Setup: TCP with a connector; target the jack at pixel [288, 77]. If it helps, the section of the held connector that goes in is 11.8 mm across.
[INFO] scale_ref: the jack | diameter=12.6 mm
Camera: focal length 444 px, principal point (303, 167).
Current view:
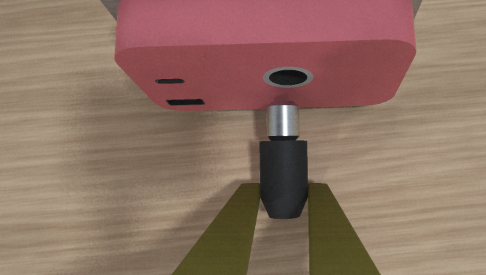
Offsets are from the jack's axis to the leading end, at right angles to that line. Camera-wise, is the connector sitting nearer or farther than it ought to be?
farther
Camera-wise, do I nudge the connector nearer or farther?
nearer
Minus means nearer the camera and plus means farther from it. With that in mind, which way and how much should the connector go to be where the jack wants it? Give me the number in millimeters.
-14.8 mm
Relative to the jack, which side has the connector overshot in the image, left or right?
Left
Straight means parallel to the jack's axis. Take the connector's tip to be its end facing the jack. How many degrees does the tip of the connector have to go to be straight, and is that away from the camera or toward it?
14°, away from the camera
